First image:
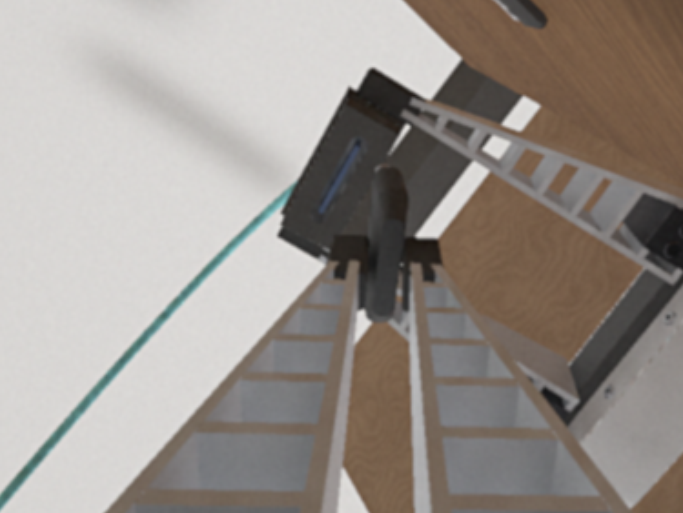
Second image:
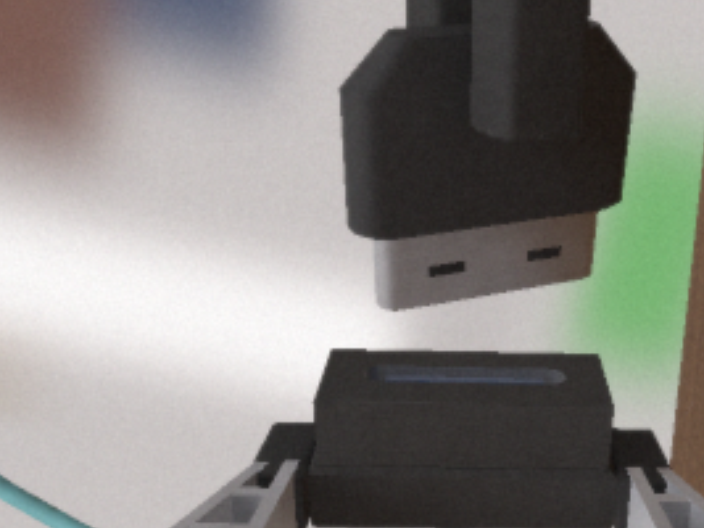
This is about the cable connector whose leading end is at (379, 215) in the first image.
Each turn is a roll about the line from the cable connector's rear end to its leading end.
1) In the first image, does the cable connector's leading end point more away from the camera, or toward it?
away
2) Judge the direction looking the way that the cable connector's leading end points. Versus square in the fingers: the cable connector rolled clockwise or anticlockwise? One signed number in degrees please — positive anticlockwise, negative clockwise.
-5
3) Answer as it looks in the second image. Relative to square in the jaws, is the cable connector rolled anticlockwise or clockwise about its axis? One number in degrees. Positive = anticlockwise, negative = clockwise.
-5
